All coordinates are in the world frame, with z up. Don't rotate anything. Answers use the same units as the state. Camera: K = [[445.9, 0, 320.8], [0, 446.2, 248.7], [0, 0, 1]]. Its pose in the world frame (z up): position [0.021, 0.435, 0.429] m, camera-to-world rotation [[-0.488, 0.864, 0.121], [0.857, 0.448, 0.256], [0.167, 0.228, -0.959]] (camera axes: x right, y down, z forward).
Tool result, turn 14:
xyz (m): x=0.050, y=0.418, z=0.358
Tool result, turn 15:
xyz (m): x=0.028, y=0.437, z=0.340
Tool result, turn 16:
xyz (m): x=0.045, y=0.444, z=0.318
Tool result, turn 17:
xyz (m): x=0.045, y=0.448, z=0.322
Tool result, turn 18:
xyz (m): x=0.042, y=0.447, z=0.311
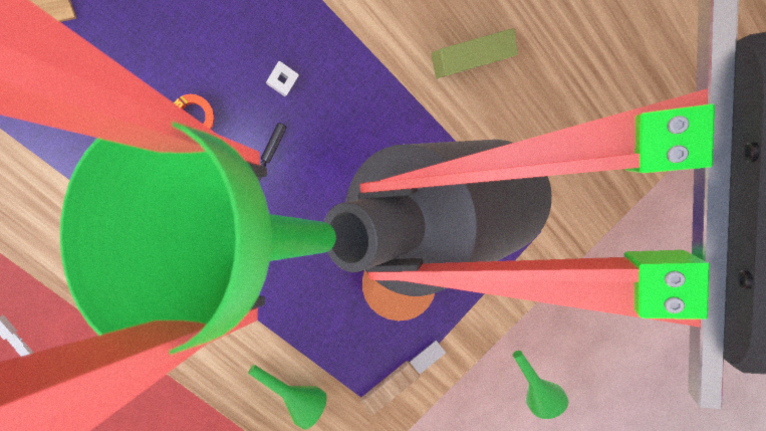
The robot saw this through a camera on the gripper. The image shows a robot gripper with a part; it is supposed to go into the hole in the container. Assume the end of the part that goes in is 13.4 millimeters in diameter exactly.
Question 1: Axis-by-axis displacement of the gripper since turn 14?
x=-0.008, y=0.029, z=-0.047
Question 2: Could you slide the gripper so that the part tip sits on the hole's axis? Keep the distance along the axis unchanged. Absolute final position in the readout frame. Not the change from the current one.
x=0.043, y=0.449, z=0.312
